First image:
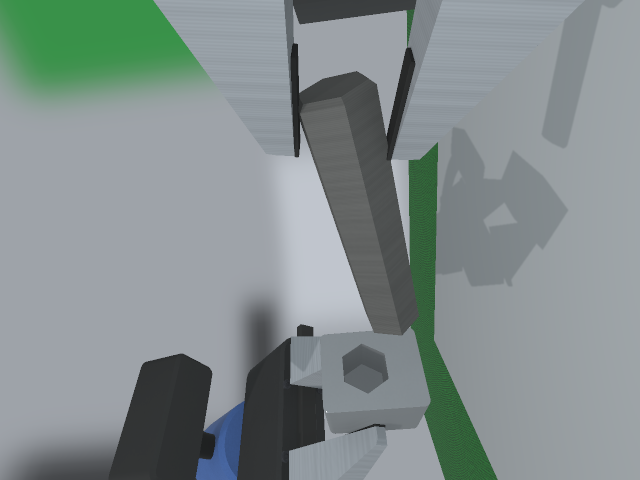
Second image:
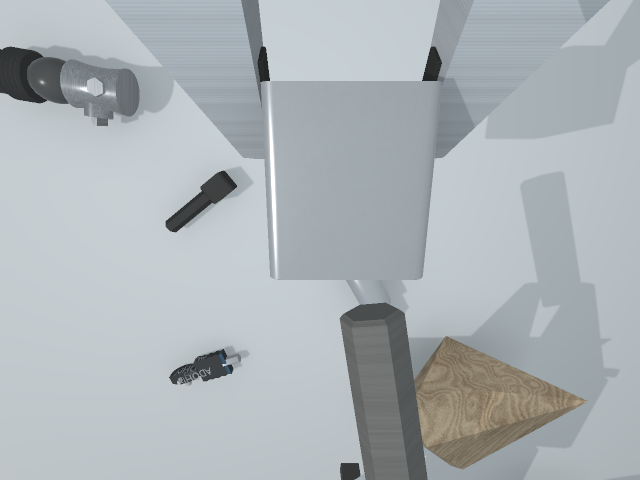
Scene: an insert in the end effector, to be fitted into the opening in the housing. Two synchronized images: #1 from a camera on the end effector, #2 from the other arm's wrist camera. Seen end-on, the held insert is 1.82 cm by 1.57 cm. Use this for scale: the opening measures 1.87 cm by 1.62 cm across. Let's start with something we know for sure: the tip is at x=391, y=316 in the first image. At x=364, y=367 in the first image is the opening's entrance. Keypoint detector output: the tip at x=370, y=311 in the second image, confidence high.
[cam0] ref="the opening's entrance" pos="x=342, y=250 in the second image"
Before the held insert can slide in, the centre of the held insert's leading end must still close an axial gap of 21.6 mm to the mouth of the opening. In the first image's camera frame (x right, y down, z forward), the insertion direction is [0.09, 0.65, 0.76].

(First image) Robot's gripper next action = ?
Tilt the insert's rear end 13° right and 6° toward the camera, pivoting on its tip. Twist it 12° clockwise, as seen from its rear end. Move the insert 7.8 mm left and 11.1 mm toward the camera. Then push it straight in.
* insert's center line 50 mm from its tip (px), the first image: x=360, y=198
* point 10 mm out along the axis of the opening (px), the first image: x=365, y=357
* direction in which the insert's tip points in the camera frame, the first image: [0.29, 0.73, 0.62]
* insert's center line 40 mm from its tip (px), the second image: x=390, y=443
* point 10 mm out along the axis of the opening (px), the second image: x=341, y=290
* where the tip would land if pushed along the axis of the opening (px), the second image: x=374, y=237
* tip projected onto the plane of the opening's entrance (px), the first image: x=388, y=342
